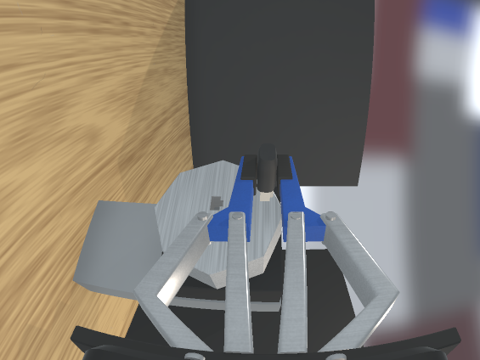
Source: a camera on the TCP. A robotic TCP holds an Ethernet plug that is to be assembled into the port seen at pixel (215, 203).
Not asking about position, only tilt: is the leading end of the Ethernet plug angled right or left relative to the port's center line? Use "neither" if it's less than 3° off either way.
neither
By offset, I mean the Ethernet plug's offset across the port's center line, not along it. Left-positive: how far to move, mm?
35.4 mm
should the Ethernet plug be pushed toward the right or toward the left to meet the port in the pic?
toward the left
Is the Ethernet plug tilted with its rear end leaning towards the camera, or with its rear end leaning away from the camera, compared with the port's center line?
Towards
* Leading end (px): (264, 194)
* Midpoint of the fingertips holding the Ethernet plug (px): (266, 162)
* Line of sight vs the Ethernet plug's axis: 32°
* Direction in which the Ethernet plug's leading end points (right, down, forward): [-0.01, 0.61, 0.79]
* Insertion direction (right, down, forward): [0.01, 0.65, 0.76]
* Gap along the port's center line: 10.5 mm
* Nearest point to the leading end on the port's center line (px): (213, 195)
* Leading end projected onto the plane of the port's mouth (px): (264, 202)
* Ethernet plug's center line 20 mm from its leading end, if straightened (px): (265, 176)
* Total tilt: 3°
